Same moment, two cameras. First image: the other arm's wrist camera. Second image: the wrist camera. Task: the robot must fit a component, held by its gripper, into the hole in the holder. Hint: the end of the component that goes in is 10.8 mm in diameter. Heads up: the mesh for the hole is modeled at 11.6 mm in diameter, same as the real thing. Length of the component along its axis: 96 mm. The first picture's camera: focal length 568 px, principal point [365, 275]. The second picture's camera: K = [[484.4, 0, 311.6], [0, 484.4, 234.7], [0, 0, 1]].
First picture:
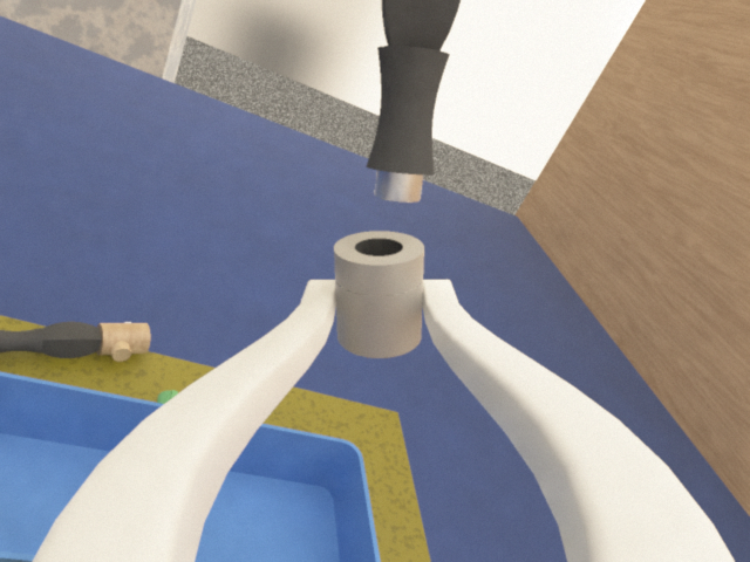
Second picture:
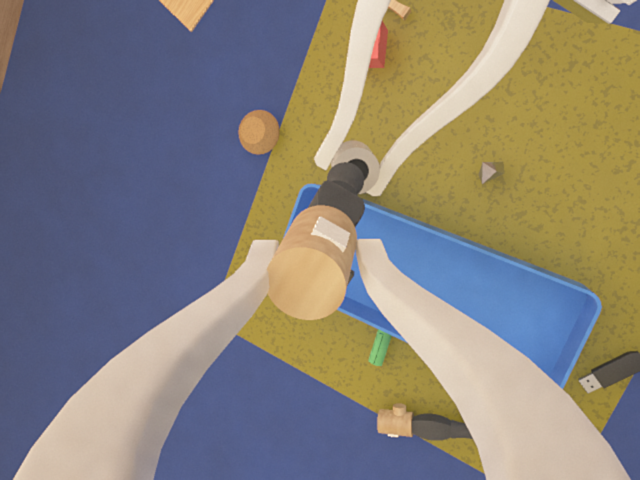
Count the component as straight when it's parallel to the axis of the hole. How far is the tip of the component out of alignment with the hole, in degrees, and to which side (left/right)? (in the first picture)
6 degrees, left

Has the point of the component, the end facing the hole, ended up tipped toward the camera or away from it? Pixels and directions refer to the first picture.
Toward the camera

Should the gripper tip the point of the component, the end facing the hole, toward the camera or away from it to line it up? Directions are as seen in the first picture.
Away from it

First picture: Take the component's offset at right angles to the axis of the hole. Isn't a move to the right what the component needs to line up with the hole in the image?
No

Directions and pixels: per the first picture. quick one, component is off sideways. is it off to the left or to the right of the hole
to the right

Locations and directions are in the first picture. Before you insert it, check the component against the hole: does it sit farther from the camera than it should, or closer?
Farther
